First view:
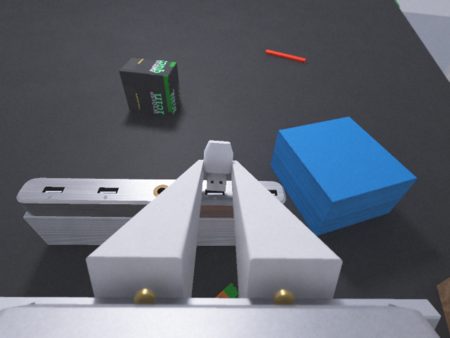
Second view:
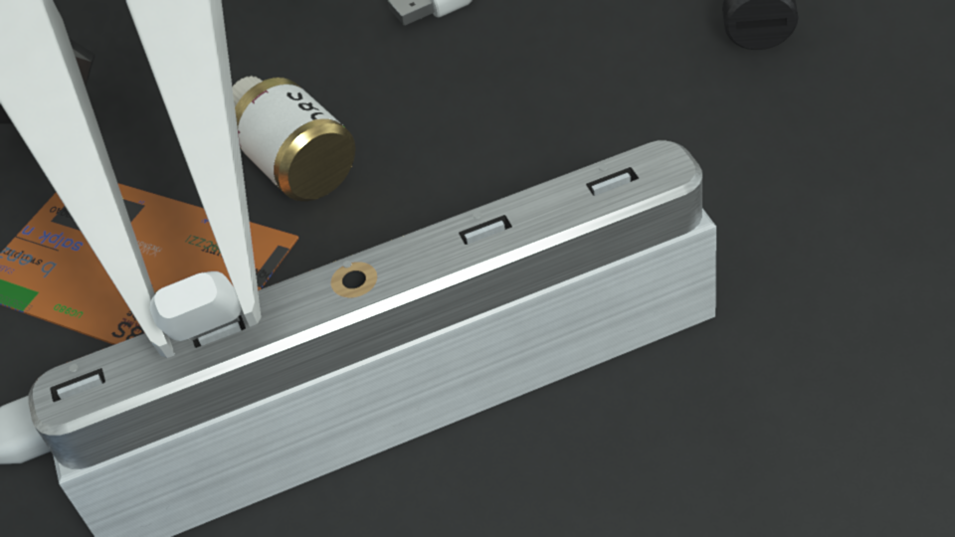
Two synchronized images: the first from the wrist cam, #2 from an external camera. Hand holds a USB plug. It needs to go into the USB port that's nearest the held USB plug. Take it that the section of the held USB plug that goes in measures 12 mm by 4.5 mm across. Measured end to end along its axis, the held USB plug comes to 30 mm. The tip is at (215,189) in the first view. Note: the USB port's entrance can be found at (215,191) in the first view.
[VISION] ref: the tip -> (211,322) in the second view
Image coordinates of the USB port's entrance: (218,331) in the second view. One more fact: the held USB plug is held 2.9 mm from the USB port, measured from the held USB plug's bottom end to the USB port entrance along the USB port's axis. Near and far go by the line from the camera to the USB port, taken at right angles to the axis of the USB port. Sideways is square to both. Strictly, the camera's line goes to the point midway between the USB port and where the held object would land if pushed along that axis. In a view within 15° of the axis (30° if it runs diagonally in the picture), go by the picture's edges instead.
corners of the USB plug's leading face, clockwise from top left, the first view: (206,187), (225,189), (225,191), (206,190)
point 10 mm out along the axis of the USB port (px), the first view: (215,181)
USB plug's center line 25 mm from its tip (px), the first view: (218,150)
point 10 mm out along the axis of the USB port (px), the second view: (206,303)
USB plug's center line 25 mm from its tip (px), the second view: (190,300)
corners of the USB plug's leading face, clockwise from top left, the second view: (183,323), (233,303), (240,321), (190,341)
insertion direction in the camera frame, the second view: [0.13, 0.66, 0.74]
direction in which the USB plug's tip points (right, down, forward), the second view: [-0.02, 0.22, 0.97]
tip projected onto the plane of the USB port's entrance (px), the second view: (215,330)
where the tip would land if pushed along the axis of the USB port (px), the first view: (215,192)
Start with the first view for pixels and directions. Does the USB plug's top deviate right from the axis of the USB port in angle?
yes
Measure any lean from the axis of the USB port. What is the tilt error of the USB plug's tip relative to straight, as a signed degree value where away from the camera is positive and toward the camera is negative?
-30°
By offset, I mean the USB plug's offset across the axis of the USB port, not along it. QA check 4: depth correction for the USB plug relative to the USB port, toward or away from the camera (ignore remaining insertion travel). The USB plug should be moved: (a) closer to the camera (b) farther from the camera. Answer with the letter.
b
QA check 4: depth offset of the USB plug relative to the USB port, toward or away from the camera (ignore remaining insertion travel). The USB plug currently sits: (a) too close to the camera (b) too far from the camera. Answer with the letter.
a
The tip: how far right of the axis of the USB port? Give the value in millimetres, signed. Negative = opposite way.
0.6
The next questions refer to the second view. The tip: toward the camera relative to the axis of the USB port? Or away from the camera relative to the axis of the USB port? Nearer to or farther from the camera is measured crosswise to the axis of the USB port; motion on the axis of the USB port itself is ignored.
away
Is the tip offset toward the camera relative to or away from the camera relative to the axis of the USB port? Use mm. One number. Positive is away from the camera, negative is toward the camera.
0.7
